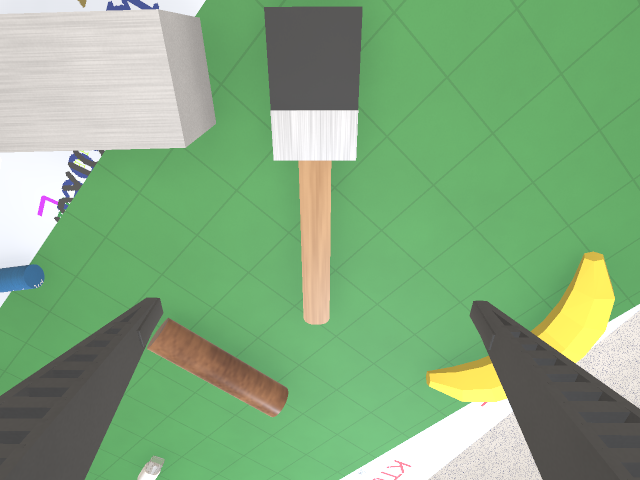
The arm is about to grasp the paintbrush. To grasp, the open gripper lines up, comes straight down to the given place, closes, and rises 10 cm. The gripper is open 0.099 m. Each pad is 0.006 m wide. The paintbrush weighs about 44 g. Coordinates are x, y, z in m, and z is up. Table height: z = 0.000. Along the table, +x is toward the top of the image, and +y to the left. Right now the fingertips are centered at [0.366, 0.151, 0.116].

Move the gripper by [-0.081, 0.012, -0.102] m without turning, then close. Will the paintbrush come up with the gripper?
No.

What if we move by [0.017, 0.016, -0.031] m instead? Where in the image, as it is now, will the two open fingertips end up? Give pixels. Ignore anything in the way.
[141, 215] and [406, 218]

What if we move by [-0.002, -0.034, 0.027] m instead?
[254, 376] and [637, 379]

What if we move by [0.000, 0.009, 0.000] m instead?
[133, 305] and [443, 308]

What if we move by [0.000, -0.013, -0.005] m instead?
[206, 296] and [504, 298]

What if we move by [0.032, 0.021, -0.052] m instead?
[141, 160] and [387, 163]
